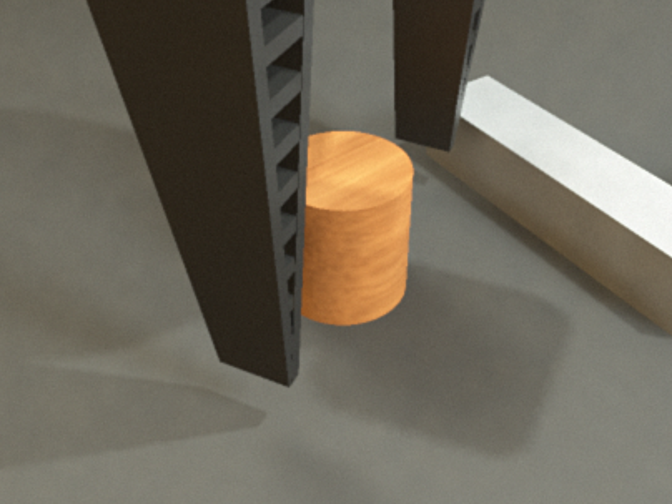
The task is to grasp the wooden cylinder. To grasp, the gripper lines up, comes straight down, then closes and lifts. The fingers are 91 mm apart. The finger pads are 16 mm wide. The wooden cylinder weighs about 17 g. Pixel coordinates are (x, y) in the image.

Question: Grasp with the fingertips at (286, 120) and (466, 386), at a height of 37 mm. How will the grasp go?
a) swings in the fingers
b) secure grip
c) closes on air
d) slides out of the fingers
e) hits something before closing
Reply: c
